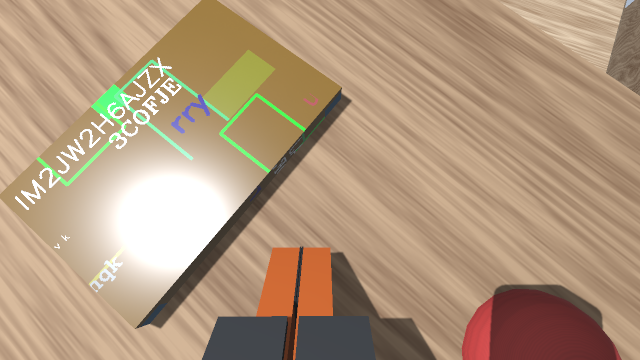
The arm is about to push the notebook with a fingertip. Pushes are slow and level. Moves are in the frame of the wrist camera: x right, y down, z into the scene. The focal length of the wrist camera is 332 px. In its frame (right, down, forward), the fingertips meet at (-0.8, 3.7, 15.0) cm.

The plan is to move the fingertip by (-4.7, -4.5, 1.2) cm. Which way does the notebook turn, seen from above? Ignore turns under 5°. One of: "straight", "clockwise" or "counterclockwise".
straight

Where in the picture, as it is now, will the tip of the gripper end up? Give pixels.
(207, 164)

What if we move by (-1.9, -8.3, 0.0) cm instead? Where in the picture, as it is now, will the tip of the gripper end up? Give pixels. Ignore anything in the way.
(261, 78)

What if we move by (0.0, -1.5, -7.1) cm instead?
(286, 274)
